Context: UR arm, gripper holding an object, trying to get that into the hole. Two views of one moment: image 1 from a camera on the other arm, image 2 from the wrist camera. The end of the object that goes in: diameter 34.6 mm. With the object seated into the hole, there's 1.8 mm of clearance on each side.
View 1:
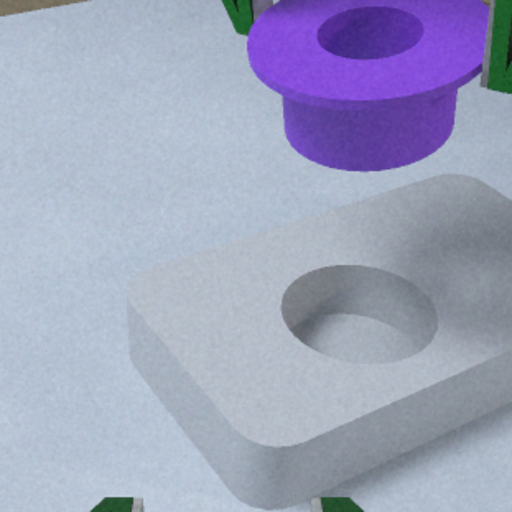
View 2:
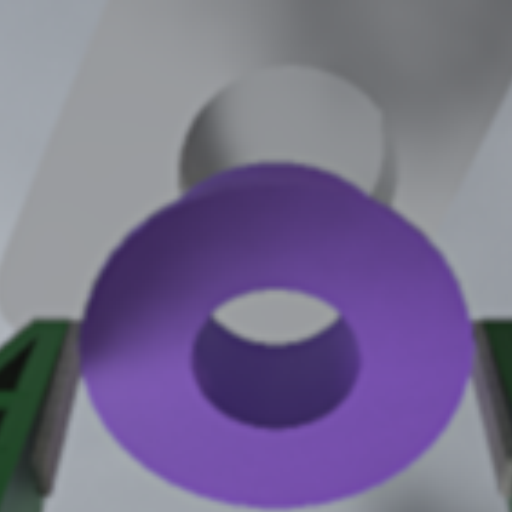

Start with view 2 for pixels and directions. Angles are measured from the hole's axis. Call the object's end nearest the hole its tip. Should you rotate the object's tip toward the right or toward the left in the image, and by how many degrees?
Toward the left, 6°

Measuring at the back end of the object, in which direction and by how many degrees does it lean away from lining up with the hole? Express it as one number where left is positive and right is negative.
+6°

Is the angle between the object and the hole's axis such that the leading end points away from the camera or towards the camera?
Towards

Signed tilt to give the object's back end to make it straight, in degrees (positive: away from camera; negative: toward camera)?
-8°

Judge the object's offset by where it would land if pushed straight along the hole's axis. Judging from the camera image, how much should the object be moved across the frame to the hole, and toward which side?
5 mm toward the right
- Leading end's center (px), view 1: (368,121)
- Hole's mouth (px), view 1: (359,311)
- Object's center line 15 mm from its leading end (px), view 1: (369,52)
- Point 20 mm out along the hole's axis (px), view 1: (371,242)
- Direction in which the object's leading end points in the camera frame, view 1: [0.11, 0.64, 0.76]
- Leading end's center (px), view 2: (275,280)
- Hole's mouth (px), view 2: (288,174)
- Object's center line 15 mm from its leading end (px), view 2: (275,343)
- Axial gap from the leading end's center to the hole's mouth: 48 mm
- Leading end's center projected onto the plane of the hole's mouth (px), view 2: (257,178)
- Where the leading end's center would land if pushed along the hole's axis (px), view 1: (338,303)

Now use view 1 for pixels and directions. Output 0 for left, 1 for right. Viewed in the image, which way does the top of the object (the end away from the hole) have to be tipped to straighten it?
1

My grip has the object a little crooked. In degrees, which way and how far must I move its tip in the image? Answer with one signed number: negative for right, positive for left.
7°

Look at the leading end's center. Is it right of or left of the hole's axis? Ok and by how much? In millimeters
Left, 5 mm
